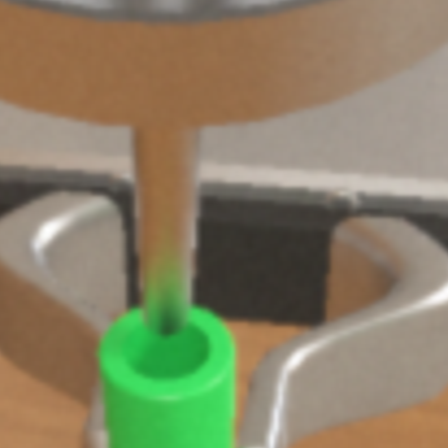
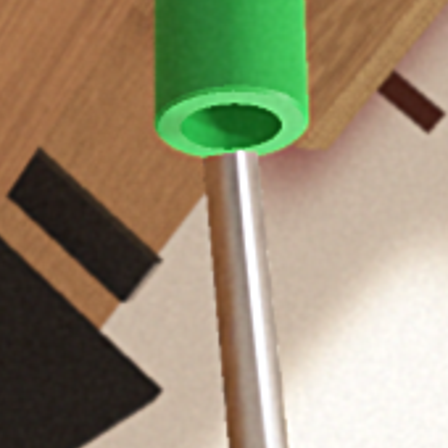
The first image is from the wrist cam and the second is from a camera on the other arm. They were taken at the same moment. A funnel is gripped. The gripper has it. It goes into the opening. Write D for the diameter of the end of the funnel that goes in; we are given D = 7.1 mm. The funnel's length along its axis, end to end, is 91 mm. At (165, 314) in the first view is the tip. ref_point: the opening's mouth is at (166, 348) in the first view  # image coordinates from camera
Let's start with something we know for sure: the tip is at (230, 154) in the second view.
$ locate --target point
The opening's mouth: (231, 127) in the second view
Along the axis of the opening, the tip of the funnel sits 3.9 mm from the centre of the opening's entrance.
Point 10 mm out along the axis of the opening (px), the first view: (163, 286)
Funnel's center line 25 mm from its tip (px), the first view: (166, 205)
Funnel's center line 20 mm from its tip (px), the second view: (248, 345)
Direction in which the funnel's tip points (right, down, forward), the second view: [-0.11, -0.99, -0.13]
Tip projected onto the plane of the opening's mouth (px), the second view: (229, 120)
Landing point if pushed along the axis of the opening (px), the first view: (166, 338)
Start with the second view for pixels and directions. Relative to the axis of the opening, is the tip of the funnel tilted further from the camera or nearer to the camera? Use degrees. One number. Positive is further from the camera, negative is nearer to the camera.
-20
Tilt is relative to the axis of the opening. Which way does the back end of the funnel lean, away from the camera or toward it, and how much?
Away from the camera, 20 degrees.
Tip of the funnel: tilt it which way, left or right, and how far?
4° to the right
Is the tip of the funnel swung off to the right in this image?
No.
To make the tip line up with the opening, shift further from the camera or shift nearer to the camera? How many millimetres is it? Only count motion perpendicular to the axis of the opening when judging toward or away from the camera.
Further, 1.7 mm
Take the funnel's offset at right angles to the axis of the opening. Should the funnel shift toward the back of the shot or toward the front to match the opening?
Toward the back
